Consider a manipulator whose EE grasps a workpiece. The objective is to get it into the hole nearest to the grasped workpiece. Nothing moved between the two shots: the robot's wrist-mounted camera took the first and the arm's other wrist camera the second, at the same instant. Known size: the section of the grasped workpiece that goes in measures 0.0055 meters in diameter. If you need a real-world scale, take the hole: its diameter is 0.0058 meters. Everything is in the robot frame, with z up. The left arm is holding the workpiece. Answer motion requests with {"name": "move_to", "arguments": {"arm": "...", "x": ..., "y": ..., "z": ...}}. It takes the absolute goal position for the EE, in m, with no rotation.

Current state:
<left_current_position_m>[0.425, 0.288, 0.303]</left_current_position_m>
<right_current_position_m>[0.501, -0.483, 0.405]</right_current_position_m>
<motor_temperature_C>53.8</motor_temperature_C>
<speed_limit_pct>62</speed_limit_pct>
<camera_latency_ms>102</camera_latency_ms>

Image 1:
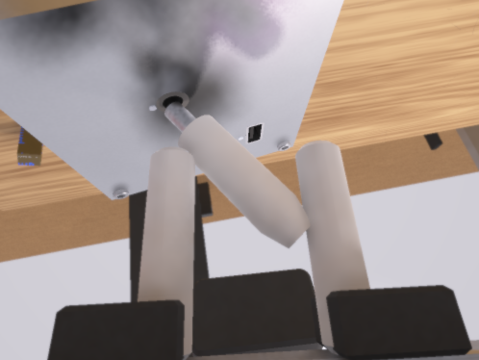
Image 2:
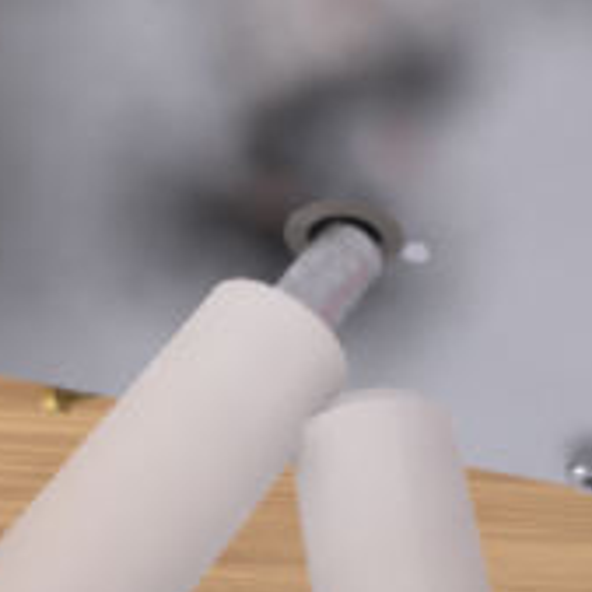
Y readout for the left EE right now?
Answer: 0.288

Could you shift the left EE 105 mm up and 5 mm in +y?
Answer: {"name": "move_to", "arguments": {"arm": "left", "x": 0.425, "y": 0.293, "z": 0.408}}

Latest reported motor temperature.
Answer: 53.8 C
